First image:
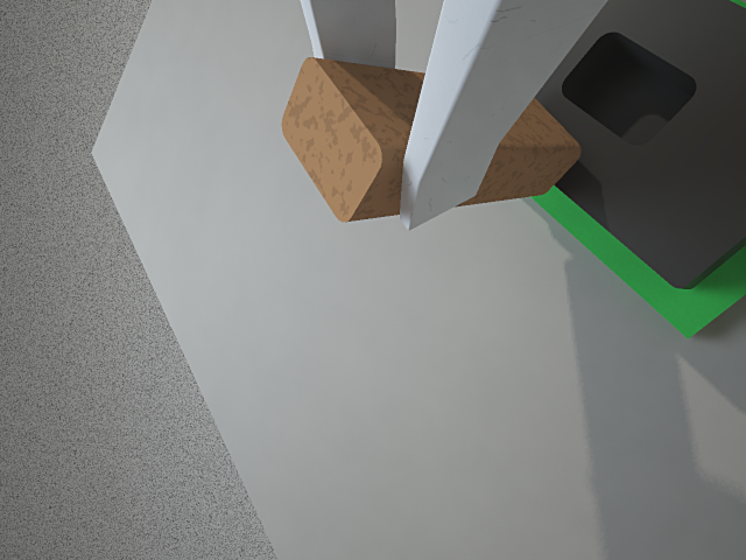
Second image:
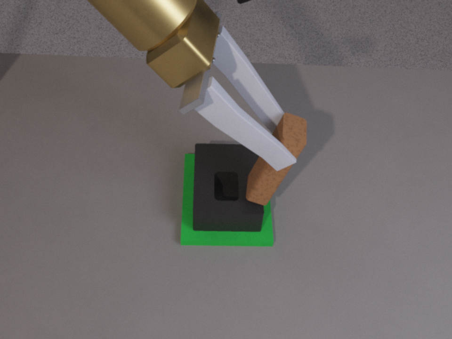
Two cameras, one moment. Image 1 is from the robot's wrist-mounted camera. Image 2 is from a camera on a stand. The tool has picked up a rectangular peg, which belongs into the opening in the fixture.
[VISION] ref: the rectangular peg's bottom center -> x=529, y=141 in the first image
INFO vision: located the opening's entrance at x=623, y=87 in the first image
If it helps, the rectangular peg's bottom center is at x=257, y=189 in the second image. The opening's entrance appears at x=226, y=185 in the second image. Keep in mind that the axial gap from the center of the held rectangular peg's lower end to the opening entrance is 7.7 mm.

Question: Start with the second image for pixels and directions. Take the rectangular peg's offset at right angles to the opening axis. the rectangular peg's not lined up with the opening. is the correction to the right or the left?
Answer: to the left
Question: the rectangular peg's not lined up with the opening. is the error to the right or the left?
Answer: to the right
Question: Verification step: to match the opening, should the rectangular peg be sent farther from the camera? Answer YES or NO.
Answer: YES
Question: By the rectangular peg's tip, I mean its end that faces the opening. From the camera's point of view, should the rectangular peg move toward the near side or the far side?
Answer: Toward the far side.
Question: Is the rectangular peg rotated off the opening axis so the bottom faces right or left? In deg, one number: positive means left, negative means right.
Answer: 16
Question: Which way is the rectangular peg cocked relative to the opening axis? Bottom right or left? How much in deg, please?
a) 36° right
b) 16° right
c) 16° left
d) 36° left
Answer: c
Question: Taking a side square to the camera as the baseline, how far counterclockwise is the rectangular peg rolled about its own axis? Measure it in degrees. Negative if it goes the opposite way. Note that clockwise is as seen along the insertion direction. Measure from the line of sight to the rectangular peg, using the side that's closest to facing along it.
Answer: 20
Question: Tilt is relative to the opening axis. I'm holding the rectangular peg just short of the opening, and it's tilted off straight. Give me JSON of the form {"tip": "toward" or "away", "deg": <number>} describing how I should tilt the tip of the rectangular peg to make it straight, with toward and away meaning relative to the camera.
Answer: {"tip": "away", "deg": 3}
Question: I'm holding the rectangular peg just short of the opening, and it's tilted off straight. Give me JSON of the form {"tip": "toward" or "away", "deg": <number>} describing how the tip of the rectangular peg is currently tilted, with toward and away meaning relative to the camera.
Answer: {"tip": "toward", "deg": 3}
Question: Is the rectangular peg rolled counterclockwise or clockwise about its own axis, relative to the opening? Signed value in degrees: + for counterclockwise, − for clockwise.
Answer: -7
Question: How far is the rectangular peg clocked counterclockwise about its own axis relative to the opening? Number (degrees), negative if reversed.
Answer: -7
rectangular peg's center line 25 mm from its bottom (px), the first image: x=486, y=141
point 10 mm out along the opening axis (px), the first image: x=617, y=76
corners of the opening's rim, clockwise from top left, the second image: x=214, y=171, x=238, y=172, x=239, y=201, x=214, y=200
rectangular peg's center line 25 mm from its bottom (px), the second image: x=267, y=173
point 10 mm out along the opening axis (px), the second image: x=226, y=179
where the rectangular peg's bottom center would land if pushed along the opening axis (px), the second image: x=256, y=194
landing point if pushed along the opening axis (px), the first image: x=536, y=146
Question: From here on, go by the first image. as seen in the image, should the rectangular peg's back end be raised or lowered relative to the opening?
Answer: it should be raised.
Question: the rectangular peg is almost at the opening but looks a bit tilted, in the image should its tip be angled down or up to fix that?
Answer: its tip should be angled down.
